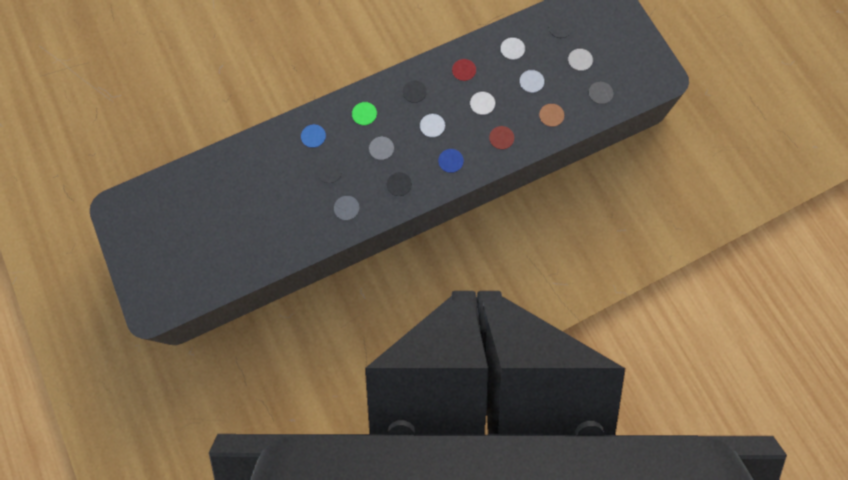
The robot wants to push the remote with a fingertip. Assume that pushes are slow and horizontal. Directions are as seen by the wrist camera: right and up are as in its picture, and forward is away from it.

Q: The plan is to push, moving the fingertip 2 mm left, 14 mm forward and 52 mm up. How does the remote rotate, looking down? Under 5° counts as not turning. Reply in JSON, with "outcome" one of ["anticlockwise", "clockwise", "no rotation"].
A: {"outcome": "anticlockwise"}
